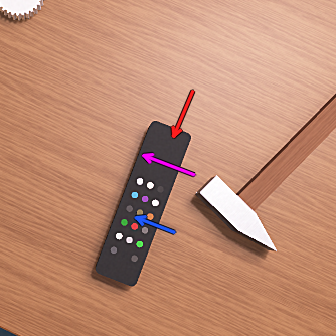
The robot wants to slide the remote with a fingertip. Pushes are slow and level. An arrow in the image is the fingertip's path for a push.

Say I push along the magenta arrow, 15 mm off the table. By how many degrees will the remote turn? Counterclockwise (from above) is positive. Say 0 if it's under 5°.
27
